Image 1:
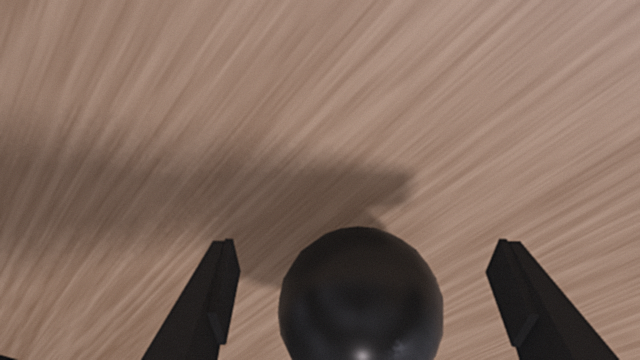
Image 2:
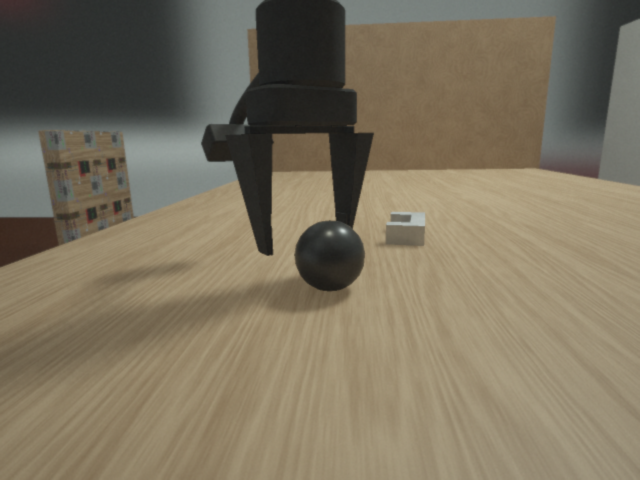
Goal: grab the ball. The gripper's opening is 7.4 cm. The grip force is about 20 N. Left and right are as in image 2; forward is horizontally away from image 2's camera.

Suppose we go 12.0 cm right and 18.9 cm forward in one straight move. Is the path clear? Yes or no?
Yes
